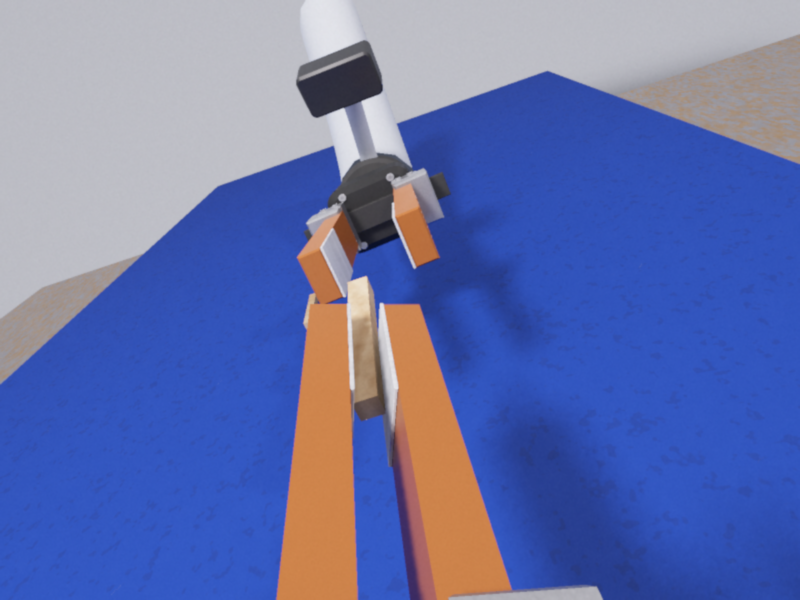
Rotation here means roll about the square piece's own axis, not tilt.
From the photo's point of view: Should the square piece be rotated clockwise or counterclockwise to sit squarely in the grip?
clockwise
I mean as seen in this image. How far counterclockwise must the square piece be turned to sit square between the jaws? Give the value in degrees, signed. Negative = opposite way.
-23
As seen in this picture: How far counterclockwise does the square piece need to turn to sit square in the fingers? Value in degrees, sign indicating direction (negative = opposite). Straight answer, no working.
-23
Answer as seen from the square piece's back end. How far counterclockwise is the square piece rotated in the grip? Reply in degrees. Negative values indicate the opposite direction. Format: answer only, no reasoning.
23
